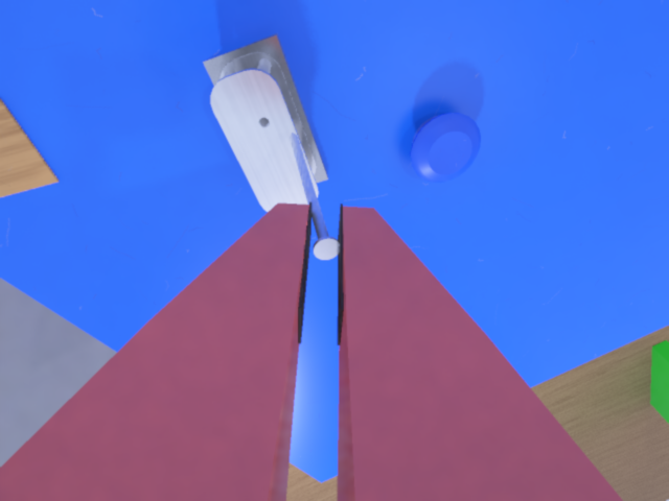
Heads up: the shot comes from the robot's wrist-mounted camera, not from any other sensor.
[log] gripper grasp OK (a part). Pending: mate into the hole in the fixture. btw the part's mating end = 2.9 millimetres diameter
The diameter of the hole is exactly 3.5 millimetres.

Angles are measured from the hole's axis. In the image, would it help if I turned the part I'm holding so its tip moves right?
Yes
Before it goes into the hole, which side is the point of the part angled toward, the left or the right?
It's angled toward the left.
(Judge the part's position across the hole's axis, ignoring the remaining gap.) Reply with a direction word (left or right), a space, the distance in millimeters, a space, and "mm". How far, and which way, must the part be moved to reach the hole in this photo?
left 10.6 mm
